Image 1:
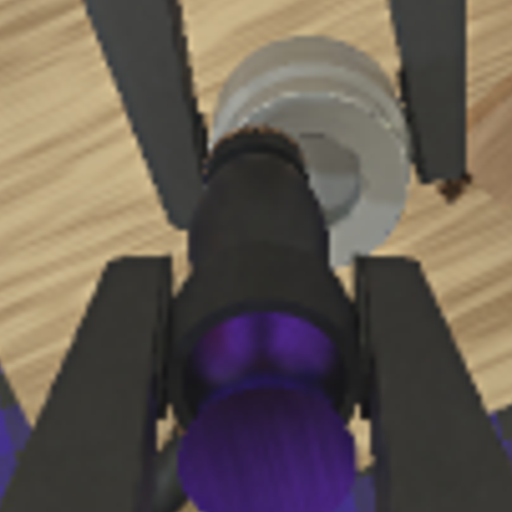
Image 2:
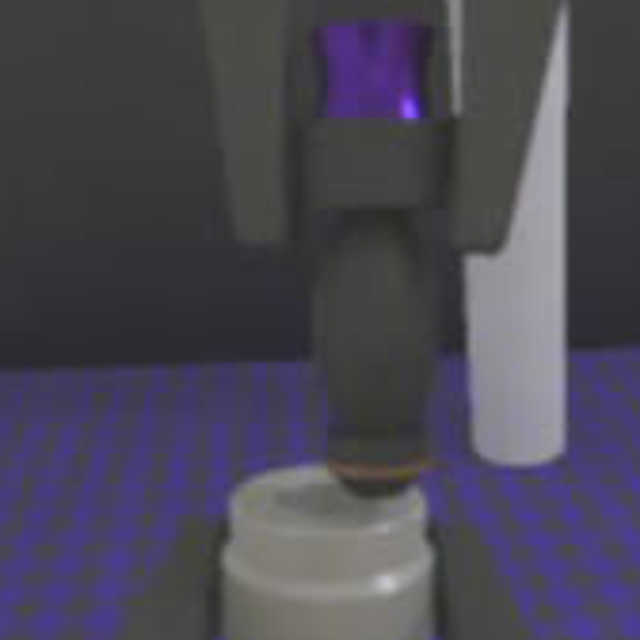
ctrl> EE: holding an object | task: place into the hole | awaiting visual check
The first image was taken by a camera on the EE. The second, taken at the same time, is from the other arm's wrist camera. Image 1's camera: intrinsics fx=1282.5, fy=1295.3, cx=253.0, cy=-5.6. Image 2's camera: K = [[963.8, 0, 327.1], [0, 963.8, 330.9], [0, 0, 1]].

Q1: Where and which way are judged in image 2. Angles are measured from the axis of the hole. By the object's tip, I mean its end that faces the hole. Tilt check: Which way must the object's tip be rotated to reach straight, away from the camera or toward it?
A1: The tip must be rotated 5° away from the camera.
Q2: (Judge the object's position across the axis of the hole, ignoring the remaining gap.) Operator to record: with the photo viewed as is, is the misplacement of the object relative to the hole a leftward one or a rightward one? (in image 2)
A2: Rightward
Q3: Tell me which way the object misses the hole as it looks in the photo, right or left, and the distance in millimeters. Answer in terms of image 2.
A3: Right, 7 millimeters
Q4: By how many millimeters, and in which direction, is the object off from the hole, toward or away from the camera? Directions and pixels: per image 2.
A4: 7 mm toward the camera
